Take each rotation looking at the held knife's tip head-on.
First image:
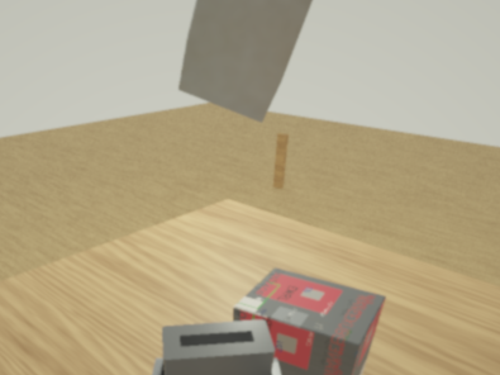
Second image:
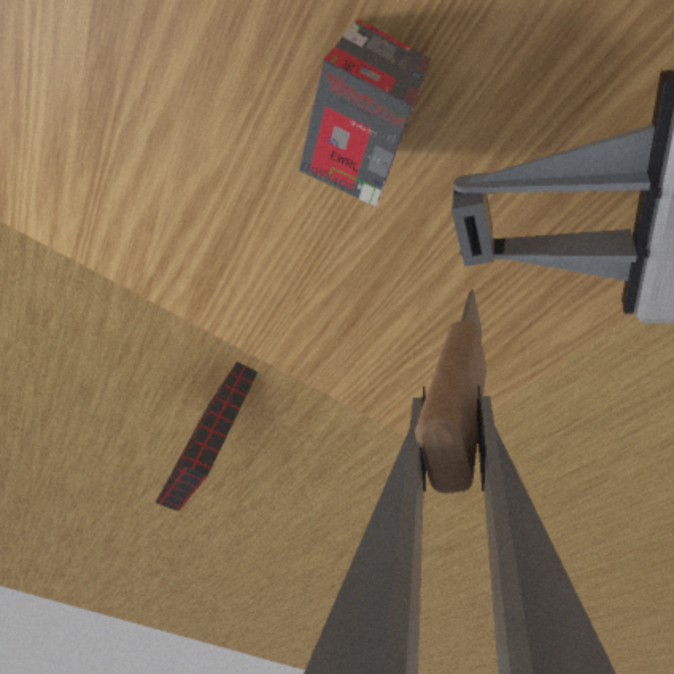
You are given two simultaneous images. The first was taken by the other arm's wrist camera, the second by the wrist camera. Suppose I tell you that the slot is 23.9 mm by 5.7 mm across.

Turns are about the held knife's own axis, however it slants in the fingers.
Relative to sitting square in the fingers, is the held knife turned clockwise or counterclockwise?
Clockwise
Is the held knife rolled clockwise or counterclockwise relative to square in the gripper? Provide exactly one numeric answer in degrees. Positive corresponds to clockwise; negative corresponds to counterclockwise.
12
